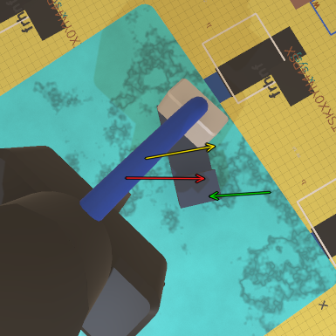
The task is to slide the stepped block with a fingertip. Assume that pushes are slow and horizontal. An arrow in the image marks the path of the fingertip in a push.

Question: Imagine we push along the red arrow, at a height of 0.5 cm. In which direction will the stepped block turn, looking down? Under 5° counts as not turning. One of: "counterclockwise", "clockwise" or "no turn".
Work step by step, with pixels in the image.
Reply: The push goes from [126, 178] to [203, 178].
In the image, it goes mostly right.
The center of mass is at [189, 162].
The push's line passes below the center of mass.
Pushing right, below the center of mass, turns it counterclockwise.
Answer: counterclockwise
